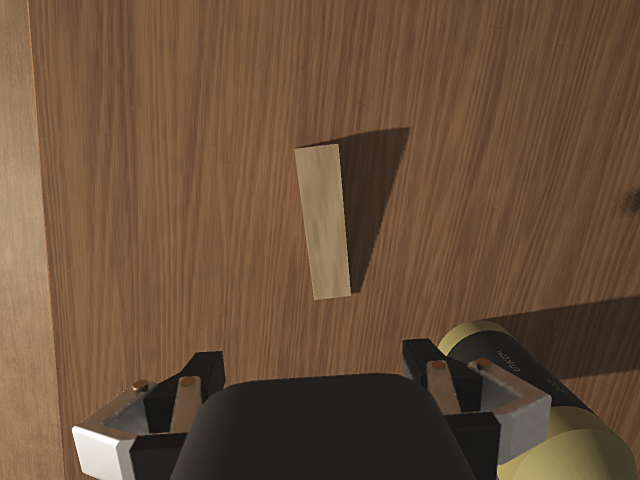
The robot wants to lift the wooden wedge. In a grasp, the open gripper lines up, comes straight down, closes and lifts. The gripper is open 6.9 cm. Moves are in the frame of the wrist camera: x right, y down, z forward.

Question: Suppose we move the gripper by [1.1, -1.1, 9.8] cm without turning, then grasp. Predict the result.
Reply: A finger catches its edge, and pushes it aside.
